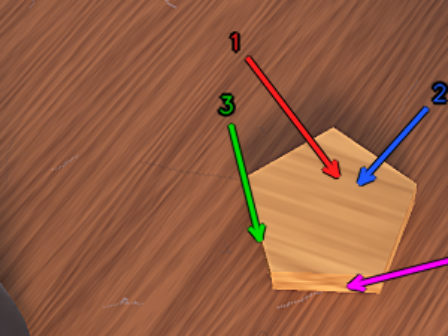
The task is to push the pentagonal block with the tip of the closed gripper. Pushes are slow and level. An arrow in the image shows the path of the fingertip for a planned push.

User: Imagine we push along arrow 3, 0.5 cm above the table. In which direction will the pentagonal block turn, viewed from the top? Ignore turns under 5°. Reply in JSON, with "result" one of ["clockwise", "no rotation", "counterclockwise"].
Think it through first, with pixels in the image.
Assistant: The push goes from (231, 126) to (259, 239).
In the image, it goes mostly down.
The center of mass is at (329, 215).
The push's line passes left of the center of mass.
Pushing down, left of the center of mass, turns it counterclockwise.
Answer: {"result": "counterclockwise"}
